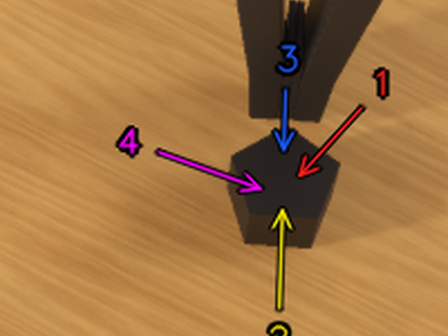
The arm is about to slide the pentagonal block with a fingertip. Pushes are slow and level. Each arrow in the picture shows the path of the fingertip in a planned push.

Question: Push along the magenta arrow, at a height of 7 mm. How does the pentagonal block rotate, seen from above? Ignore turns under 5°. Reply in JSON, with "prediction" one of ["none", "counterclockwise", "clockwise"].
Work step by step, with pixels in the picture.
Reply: The push goes from (158, 151) to (260, 188).
In the picture, it goes mostly right.
The center of mass is at (282, 190). Projected to the push's height, it's at (281, 195).
The push's line passes through the center of mass.
Pushing right, through the center of mass, slides it with almost no turn.
Answer: {"prediction": "none"}
